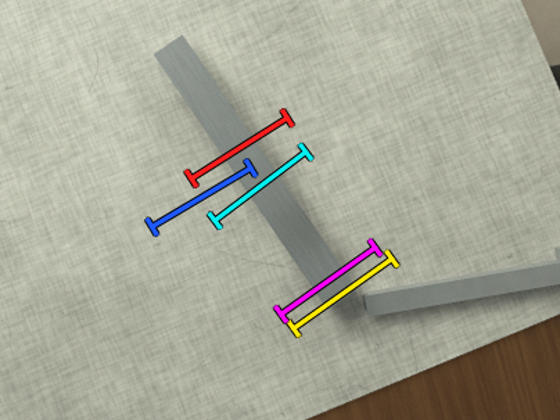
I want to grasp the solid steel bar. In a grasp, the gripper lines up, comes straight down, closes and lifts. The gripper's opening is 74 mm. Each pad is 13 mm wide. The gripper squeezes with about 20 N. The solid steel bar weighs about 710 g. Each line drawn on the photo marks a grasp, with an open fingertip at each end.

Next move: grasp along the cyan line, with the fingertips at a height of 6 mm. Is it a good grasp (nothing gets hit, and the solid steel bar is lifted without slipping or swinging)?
Yes.
